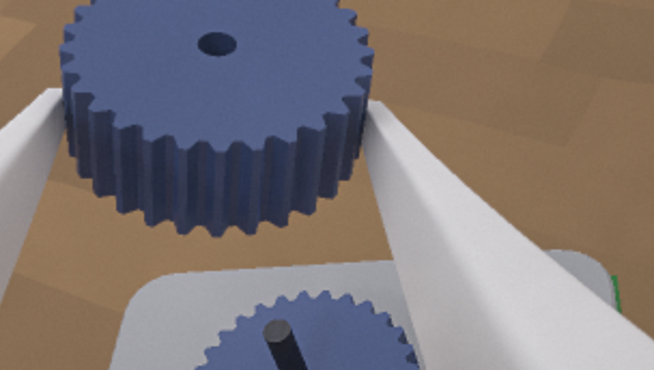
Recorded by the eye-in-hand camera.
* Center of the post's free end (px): (276, 330)
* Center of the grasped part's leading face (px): (213, 128)
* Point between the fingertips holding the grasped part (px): (213, 108)
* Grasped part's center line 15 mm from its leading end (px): (216, 55)
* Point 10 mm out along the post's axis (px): (262, 297)
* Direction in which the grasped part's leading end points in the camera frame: [-0.03, 0.75, 0.66]
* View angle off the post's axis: 40°
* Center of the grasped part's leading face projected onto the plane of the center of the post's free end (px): (290, 317)
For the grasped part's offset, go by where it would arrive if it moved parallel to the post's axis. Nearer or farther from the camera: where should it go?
nearer
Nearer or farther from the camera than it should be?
farther
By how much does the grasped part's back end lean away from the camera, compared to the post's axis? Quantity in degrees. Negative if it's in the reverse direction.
-6
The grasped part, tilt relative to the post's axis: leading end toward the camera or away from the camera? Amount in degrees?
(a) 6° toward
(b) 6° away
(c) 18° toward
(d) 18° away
b
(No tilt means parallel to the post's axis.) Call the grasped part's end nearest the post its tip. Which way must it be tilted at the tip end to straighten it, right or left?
right
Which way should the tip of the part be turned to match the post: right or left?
Right
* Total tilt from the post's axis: 19°
